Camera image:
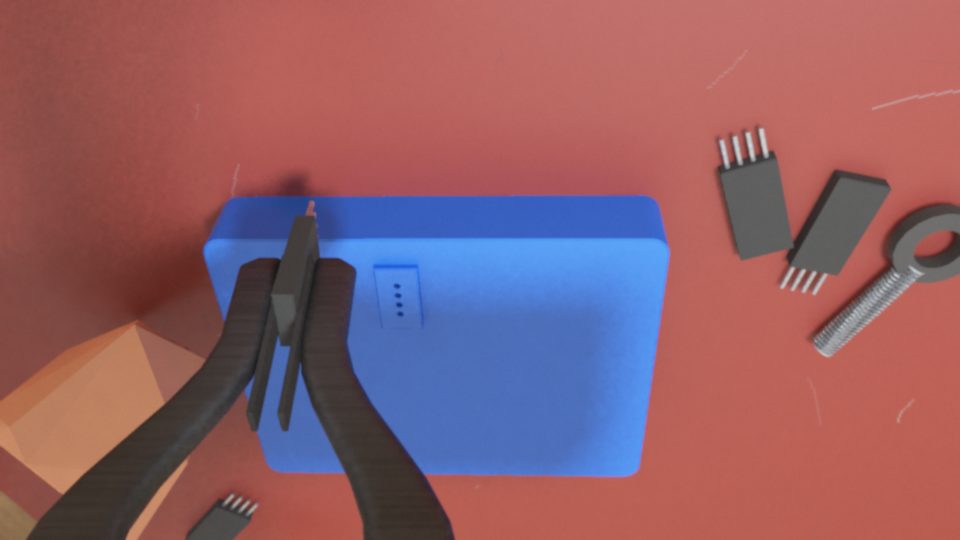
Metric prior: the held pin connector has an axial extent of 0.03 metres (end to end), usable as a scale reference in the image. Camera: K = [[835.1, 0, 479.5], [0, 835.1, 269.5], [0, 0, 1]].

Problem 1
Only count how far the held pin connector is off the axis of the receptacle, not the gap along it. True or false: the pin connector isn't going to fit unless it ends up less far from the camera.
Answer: False
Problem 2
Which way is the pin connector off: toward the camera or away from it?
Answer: Toward the camera, 16 mm.
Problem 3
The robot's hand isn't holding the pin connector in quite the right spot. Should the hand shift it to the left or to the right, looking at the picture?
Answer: It should shift it to the right.
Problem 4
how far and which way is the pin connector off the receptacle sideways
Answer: 20 mm left
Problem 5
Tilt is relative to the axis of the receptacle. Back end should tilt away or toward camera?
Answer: away
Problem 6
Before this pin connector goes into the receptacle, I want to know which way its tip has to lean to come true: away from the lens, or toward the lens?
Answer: Toward the lens
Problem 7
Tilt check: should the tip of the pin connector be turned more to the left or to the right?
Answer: right
